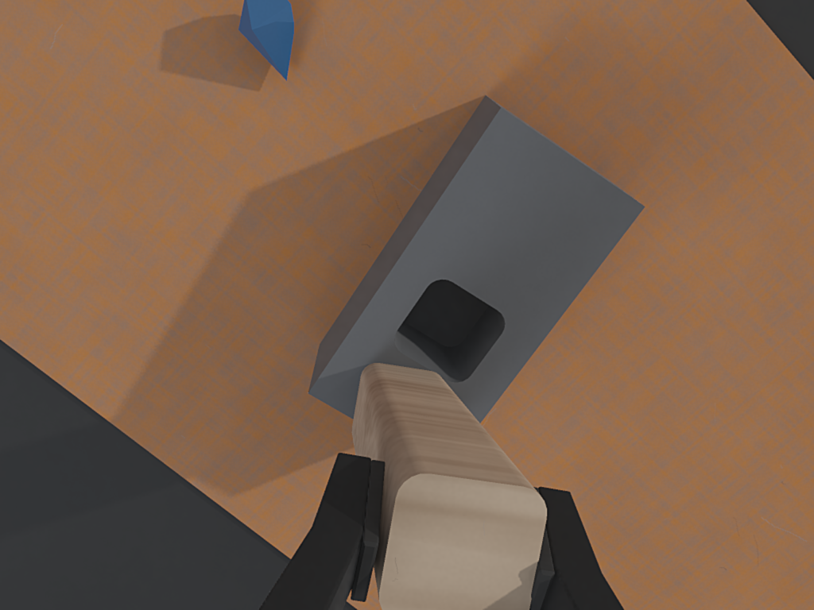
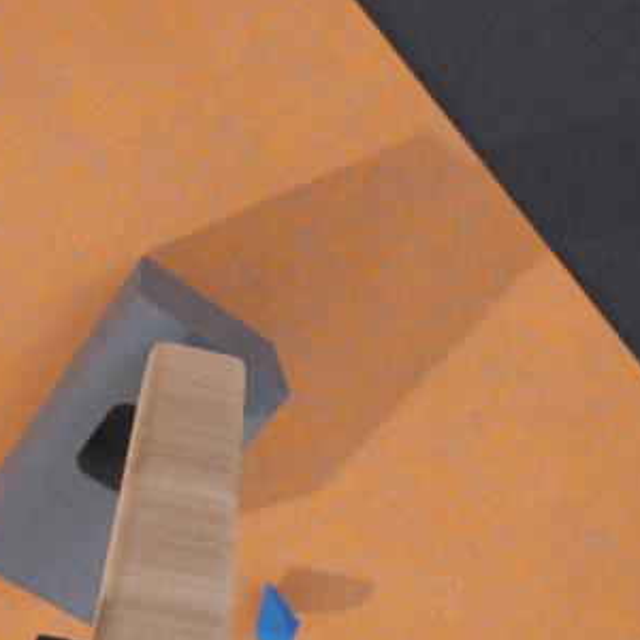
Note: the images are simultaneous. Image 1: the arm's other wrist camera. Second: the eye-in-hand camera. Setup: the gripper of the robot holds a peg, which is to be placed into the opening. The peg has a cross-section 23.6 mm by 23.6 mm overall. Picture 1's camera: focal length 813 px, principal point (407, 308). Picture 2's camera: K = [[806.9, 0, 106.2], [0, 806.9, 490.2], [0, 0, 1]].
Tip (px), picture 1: (398, 408)
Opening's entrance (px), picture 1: (449, 332)
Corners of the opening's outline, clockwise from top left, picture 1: (437, 272), (512, 319), (461, 388), (387, 344)
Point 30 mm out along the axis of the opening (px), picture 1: (457, 377)
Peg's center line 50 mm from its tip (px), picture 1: (420, 457)
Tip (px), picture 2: (190, 387)
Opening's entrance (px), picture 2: (132, 455)
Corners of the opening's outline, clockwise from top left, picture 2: (119, 396), (197, 445), (145, 509), (69, 465)
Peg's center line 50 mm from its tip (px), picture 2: (171, 536)
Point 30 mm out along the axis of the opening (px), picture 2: (128, 515)
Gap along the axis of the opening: 3.5 mm
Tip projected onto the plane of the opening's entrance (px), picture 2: (190, 382)
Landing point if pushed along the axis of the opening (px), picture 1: (398, 402)

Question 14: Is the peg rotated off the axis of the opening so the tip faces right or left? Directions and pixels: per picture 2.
Right

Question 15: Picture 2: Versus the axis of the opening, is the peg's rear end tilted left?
Yes

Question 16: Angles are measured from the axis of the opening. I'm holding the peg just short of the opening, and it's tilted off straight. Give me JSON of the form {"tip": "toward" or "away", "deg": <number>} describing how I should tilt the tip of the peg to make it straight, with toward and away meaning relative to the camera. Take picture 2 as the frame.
{"tip": "away", "deg": 14}

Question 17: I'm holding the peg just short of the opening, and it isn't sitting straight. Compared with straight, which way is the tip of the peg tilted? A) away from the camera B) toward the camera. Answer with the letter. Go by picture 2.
B

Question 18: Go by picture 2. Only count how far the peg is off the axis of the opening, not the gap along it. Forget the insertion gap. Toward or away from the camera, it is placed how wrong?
Too much toward the camera

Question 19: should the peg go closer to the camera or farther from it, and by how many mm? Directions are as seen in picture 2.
farther from the camera, 21.1 mm

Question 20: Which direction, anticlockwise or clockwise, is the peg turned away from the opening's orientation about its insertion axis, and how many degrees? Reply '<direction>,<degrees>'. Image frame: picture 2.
anticlockwise,23

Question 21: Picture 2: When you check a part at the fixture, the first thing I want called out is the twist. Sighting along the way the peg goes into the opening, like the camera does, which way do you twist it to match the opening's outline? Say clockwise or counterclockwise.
clockwise
